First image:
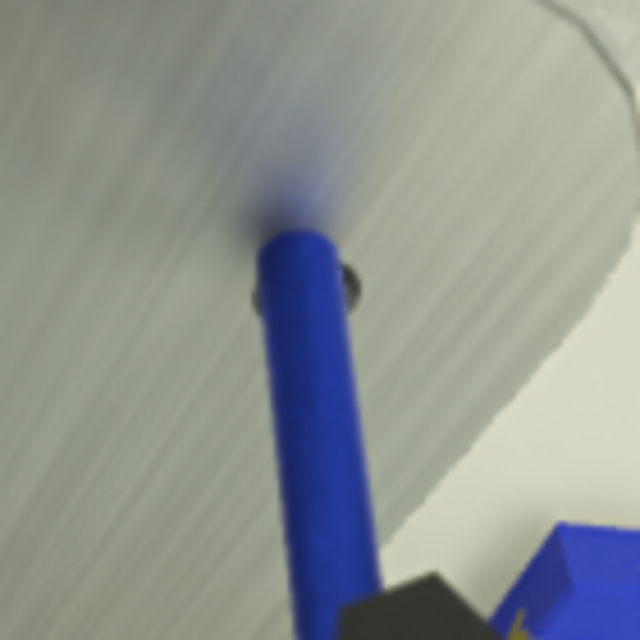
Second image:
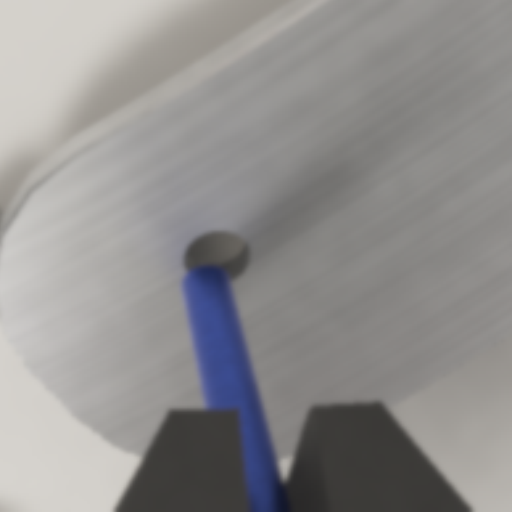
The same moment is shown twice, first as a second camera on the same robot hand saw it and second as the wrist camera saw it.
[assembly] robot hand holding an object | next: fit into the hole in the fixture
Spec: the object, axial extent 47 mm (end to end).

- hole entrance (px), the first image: x=306, y=295
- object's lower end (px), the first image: x=297, y=261
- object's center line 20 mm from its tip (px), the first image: x=333, y=562
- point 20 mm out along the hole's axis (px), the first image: x=357, y=585
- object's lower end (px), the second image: x=205, y=284
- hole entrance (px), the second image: x=217, y=258
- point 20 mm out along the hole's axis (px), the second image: x=238, y=386
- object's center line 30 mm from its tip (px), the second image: x=254, y=494
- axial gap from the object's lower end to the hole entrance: 0.3 mm
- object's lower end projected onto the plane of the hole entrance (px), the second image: x=205, y=283
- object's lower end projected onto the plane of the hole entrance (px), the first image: x=297, y=257
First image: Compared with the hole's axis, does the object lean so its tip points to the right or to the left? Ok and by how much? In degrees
right, 2 degrees
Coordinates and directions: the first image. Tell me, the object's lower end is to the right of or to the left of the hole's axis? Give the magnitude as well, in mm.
left, 0.2 mm
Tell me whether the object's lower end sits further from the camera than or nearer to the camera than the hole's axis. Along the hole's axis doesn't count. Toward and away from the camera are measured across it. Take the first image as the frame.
nearer
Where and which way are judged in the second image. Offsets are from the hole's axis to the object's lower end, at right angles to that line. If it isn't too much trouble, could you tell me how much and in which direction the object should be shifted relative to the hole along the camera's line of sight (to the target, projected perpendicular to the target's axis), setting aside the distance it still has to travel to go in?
2.8 mm toward the camera
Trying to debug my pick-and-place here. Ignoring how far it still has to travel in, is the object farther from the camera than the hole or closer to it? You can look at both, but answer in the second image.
Farther
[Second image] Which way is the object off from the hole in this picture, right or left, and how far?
Left, 1.4 mm
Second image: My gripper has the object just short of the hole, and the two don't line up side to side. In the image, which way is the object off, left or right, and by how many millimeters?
Left, 1.4 mm
